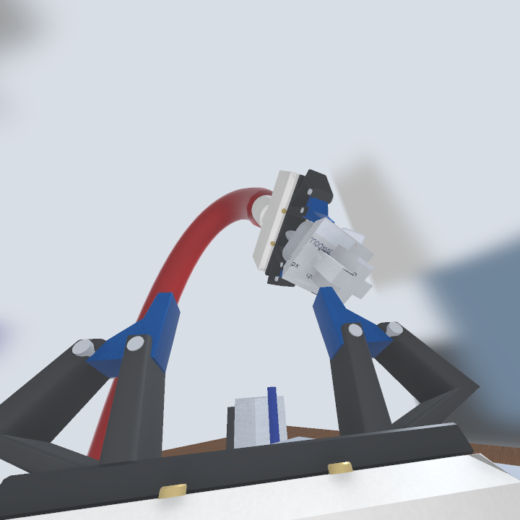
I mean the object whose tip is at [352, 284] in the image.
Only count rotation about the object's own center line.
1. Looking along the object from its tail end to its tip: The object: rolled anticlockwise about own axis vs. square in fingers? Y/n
yes
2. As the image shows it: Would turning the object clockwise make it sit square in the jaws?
no
